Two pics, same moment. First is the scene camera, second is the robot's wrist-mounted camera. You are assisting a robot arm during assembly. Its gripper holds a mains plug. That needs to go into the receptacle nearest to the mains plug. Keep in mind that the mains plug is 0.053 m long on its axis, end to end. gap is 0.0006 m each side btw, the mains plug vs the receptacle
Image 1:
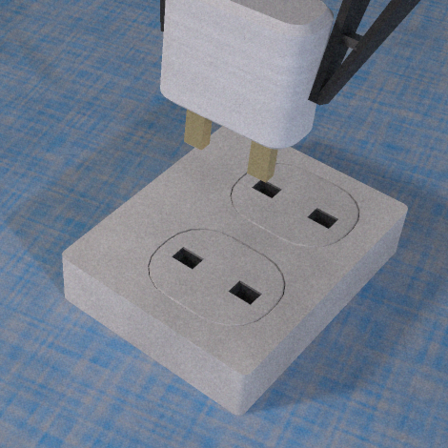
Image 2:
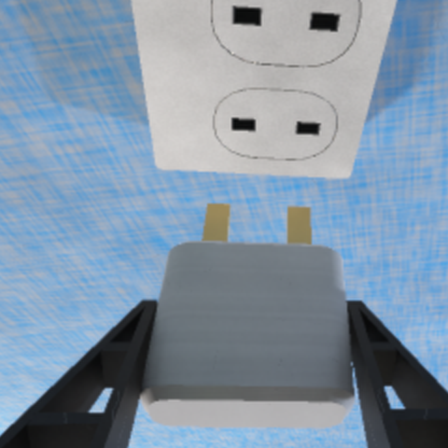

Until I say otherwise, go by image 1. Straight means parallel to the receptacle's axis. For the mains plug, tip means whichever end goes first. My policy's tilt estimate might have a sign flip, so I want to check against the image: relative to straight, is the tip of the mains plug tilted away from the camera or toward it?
The tip is tilted toward the camera.
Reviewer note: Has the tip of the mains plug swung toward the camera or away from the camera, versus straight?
The tip has swung 2° toward the camera.
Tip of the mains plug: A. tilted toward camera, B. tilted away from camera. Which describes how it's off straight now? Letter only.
A
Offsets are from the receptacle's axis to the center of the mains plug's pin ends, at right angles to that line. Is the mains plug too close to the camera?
No.
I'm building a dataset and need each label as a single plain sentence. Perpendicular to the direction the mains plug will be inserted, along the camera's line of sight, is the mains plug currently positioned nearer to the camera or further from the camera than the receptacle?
It is positioned further from the camera.
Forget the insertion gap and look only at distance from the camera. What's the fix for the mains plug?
Move it toward the camera.
